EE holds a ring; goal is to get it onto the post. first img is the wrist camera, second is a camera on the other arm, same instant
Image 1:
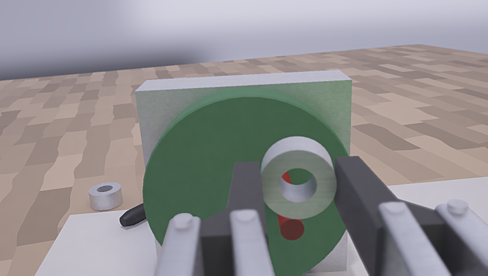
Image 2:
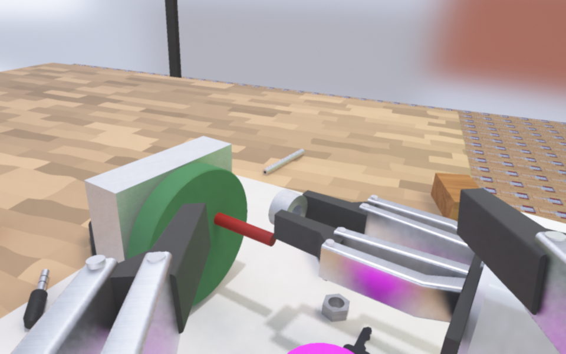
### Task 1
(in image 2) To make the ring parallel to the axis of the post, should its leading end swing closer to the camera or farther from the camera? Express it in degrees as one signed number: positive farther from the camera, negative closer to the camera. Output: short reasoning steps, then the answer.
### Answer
If it were straight, the ring would be seen about 63° from end-on
It's seen about 59° from end-on
Its rear end leans 63 - 59 = 4° closer to the camera, so its leading end points farther from the camera
Answer: -4
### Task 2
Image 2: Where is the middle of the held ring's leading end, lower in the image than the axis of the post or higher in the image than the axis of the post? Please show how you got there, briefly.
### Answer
Leading end at (280, 206), post at (273, 240)
Gap along the axis ≈ 3.5 mm
Pushed straight on, it lands at (275, 205)
Its miss has a component of 33.7 px up in the image
Scale that way ≈ 1.47 px/mm
Offset = 33.7 / 1.47 = 22.9 mm
Answer: higher
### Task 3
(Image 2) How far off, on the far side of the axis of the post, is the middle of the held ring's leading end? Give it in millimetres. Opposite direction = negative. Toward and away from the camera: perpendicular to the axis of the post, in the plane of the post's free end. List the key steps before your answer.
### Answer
Image 2: leading end at (280, 206), post at (273, 240)
Image 1: leading end at (296, 169), post at (292, 229)
Let g be the gap along the axis, d the offset away from image 2's camera, and s the offset downward in image 2
s ≈ -22.8 mm
In image 2 it looks -3.6 mm out along the axis: 0.9 g + 0.44 d + 0.02 s = -3.6
In image 1 it looks 6.5 mm across the axis (right is positive): 0.7 d - 0.72 s = 6.5
Solving: g = 3.4 mm, d = -14.2 mm
Answer: -14.2
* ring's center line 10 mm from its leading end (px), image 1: (297, 181)
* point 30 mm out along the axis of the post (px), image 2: (310, 255)
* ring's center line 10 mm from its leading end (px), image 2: (292, 212)
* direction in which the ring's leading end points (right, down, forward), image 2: [-0.79, -0.31, 0.53]
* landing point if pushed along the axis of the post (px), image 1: (295, 165)
